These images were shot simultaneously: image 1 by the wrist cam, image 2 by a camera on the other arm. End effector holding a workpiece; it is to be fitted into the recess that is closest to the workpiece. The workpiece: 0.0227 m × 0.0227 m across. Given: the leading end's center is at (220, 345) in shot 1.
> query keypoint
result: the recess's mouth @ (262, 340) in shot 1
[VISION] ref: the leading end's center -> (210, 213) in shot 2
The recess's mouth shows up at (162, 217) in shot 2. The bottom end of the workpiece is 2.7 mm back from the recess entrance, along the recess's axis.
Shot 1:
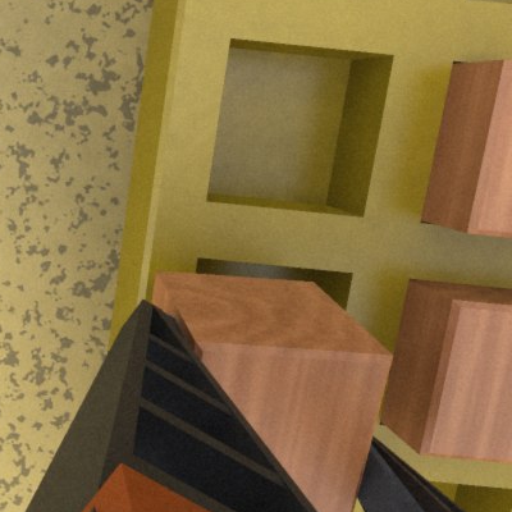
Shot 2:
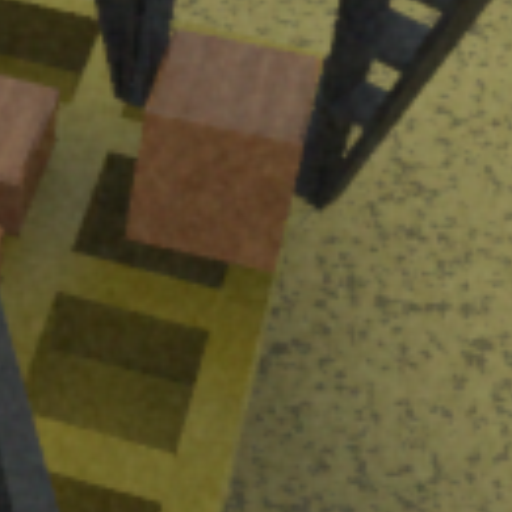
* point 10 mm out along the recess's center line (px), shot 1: (286, 362)
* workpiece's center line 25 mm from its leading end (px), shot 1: (277, 438)
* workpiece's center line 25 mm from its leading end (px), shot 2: (236, 81)
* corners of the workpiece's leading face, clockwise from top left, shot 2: (155, 160), (286, 188), (269, 271), (130, 240)
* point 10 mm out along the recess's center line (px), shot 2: (170, 172)
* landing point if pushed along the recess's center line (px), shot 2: (207, 225)
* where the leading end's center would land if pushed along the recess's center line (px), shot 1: (215, 340)

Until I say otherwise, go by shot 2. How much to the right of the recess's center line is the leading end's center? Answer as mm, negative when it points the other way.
7.1

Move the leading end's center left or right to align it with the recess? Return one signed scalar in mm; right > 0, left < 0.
-7.1

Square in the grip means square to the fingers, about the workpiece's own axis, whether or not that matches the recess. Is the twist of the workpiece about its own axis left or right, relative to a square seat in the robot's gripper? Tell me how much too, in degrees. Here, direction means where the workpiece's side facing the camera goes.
right, 28 degrees

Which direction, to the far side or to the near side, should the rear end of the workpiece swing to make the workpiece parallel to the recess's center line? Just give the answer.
near side

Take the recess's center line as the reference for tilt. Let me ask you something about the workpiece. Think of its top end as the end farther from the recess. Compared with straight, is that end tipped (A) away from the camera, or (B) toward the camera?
A

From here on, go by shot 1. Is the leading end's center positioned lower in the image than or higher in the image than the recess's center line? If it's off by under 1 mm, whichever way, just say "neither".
neither
